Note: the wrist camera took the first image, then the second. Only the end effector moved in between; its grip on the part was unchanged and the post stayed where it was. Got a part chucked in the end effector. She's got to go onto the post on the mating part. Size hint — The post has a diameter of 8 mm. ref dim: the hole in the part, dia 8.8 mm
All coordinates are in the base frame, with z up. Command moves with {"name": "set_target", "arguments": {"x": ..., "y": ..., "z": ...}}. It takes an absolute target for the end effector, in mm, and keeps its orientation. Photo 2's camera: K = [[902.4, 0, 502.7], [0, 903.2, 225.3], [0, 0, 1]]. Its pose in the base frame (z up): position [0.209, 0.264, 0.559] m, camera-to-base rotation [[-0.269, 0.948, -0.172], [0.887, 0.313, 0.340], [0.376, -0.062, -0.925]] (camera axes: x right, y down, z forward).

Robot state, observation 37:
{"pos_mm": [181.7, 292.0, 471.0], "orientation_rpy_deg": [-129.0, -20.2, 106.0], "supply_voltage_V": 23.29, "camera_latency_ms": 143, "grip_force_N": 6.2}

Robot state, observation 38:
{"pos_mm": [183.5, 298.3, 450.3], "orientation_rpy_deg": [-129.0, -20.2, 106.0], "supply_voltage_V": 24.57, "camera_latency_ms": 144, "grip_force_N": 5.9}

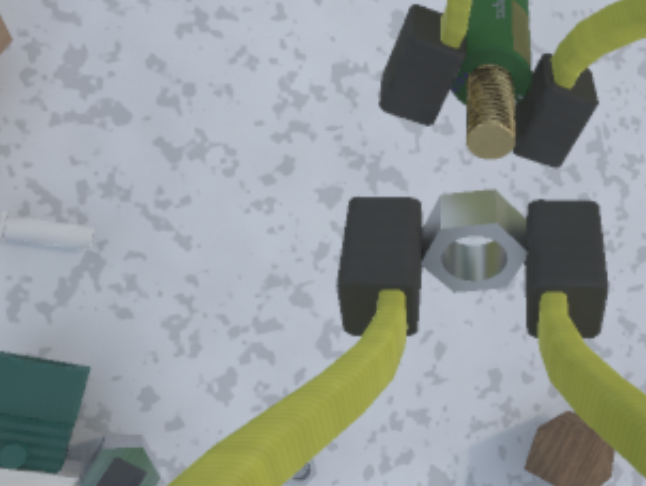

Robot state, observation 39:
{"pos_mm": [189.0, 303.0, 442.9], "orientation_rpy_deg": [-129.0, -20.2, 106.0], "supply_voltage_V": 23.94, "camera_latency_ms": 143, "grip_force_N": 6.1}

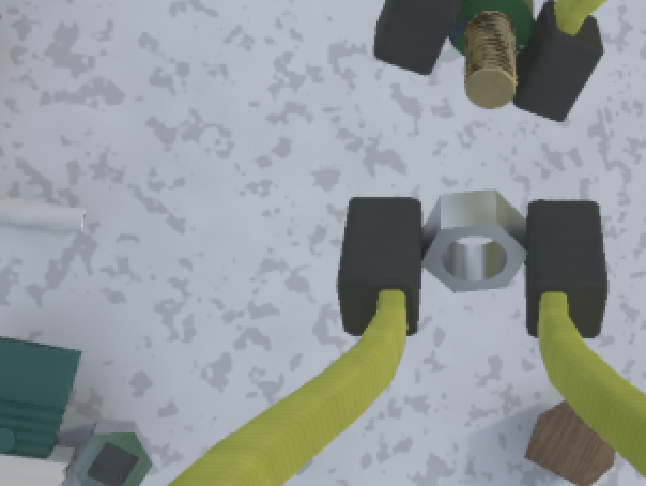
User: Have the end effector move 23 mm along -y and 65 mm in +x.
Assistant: {"name": "set_target", "arguments": {"x": 254.0, "y": 280.0, "z": 442.9}}
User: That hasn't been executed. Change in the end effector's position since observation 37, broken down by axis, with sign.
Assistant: [7.3, 11.0, -28.1]
